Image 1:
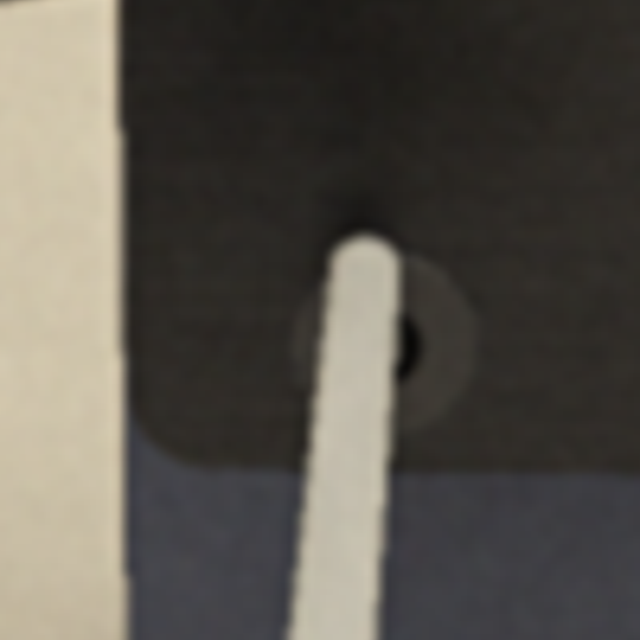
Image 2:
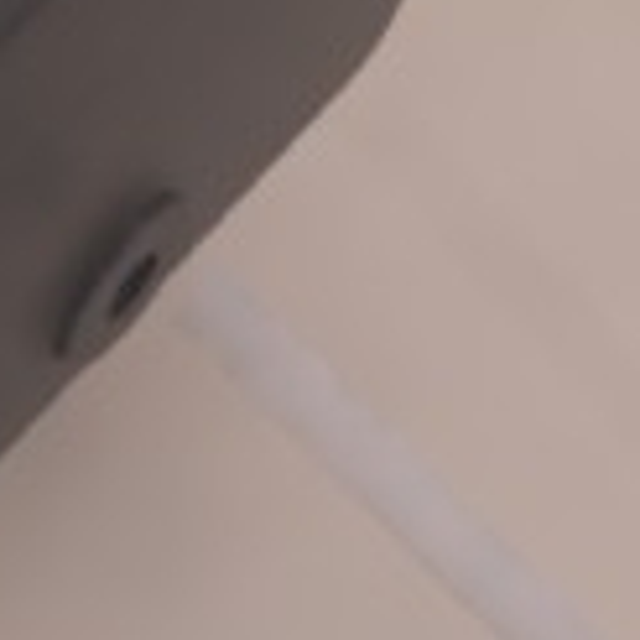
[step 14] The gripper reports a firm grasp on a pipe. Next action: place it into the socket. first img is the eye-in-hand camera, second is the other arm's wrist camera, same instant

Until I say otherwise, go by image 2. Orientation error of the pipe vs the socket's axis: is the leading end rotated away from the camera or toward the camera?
Toward
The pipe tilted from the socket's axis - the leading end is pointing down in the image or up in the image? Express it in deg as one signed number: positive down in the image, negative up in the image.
-10
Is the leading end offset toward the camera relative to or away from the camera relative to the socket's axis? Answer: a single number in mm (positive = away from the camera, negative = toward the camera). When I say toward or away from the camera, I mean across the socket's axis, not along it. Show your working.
Image 2: leading end at (198, 295), socket at (133, 286)
Image 1: leading end at (365, 269), socket at (385, 347)
Let g be the gap along the axis, d the offset away from image 2's camera, and s the offset downward in image 2
s ≈ -2.9 mm
In image 2 it looks 5.3 mm out along the axis: 0.97 g + 0.25 d = 5.3
In image 1 it looks -8.2 mm out along the axis: 0.29 g + 0.9 d + 0.33 s = -8.2
Solving: g = 8.2 mm, d = -10.7 mm
So: -10.7
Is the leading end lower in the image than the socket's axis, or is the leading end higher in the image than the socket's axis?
Higher
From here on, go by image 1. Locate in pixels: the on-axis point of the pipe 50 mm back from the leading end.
(340, 545)
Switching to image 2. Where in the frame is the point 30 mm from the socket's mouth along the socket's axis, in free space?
(393, 468)
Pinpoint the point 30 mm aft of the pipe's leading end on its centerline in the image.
(443, 533)
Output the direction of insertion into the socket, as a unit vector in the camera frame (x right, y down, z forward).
[-0.75, -0.56, 0.35]
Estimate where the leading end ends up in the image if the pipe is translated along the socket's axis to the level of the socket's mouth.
(127, 245)
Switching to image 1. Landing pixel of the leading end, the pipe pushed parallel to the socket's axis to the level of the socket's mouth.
(363, 249)
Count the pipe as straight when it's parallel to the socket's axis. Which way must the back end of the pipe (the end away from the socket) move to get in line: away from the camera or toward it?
Toward it
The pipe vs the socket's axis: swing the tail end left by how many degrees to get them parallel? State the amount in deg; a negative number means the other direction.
-6
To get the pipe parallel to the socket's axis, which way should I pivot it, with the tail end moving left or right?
Right
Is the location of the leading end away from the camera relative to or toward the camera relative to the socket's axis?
Toward
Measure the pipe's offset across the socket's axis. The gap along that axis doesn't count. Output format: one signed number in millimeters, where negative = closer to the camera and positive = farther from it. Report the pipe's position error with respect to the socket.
-11.0
